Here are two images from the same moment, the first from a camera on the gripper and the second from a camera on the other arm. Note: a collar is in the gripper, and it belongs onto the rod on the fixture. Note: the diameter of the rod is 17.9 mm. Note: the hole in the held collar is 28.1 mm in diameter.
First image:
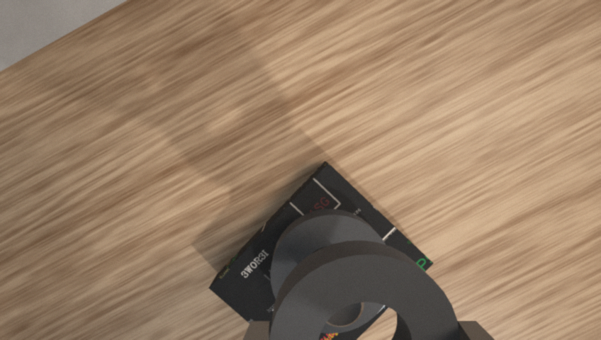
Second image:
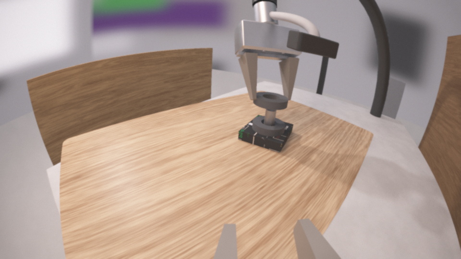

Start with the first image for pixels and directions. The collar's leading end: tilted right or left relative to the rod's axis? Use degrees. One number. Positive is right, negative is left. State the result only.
0
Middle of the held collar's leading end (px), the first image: (355, 321)
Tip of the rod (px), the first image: (340, 306)
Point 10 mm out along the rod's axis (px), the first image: (345, 323)
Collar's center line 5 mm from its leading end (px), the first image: (359, 331)
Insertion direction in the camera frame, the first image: [-0.02, -0.09, 1.00]
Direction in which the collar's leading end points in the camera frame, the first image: [-0.02, -0.09, 1.00]
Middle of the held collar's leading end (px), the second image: (270, 103)
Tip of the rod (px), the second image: (271, 108)
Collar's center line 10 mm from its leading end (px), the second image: (270, 98)
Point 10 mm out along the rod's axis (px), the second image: (272, 103)
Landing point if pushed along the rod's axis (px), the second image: (269, 108)
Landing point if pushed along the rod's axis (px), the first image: (350, 306)
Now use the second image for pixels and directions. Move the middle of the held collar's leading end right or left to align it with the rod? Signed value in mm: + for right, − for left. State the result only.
+3.2
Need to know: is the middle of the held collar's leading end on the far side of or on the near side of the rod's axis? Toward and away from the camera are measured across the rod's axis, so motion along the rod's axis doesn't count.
Near side
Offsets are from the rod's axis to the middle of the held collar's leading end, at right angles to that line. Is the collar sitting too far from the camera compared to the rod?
No
